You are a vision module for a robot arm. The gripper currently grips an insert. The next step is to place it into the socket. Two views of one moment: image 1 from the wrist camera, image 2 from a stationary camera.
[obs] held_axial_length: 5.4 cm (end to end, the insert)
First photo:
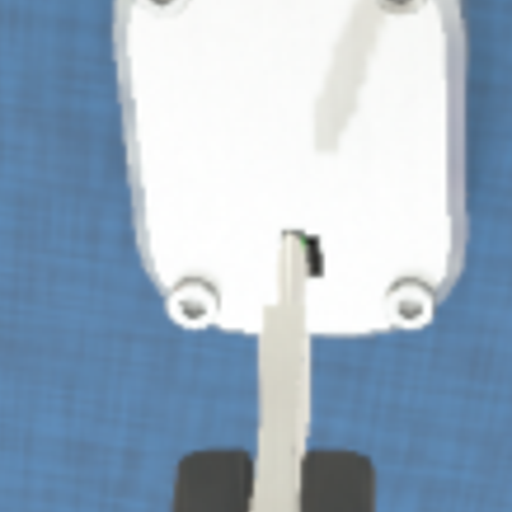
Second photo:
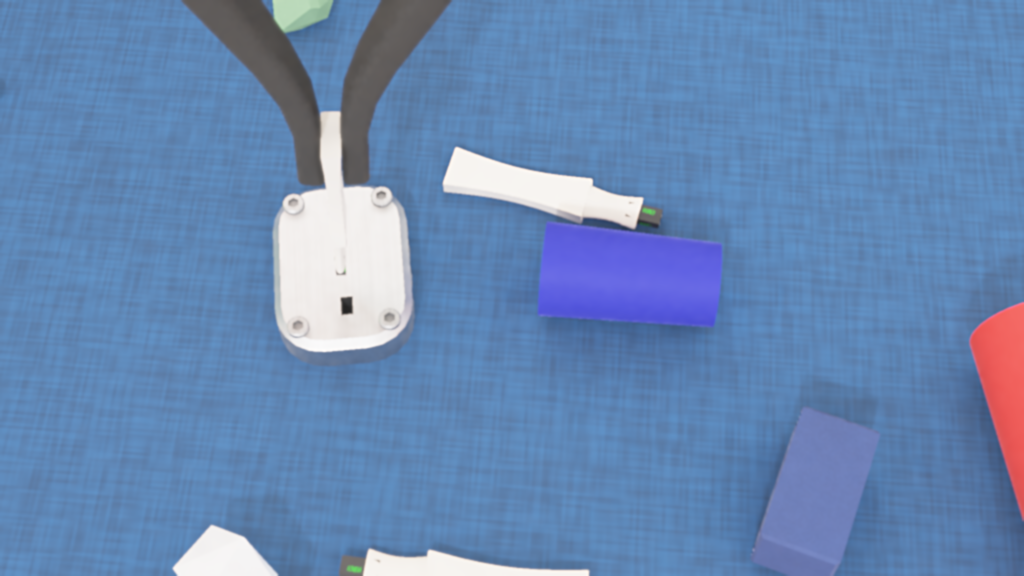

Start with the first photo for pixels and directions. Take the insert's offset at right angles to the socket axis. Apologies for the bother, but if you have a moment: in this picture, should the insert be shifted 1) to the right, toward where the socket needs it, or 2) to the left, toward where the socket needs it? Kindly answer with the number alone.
1
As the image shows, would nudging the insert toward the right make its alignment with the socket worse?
No
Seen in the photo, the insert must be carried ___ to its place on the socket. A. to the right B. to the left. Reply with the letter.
A
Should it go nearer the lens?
No
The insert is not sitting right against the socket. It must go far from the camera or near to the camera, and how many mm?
Far from the camera, by 6 mm.
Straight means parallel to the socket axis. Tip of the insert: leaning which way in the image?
Left
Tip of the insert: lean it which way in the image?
Right
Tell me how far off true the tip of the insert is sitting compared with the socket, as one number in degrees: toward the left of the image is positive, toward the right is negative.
3.3°
